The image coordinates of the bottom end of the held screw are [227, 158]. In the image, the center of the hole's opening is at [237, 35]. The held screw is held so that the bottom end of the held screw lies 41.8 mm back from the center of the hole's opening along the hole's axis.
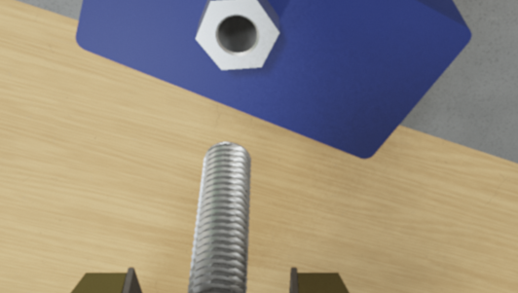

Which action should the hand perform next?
It's lined up and straight, so guide it straight in.
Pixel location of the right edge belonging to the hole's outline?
[257, 37]
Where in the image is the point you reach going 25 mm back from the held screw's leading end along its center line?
[218, 281]
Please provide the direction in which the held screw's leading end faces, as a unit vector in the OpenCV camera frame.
[0.00, -0.74, 0.67]
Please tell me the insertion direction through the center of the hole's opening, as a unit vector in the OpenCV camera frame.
[0.00, -0.74, 0.67]
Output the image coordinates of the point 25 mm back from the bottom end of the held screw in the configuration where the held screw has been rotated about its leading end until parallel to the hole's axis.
[218, 281]
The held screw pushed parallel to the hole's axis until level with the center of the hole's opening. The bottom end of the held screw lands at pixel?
[237, 36]
